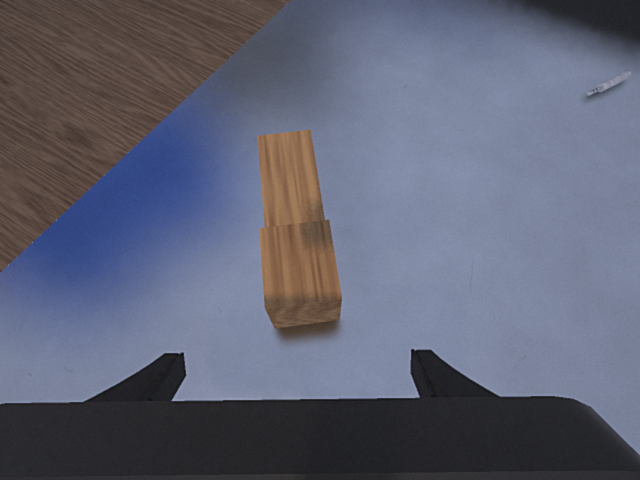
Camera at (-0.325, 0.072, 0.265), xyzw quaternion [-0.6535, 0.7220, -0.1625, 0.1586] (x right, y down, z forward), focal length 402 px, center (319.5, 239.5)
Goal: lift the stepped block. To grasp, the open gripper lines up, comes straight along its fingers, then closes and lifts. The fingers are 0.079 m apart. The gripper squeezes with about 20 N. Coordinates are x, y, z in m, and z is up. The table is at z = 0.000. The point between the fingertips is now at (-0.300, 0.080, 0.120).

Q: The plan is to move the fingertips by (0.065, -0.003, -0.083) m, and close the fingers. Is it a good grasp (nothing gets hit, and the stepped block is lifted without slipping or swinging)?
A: Yes.
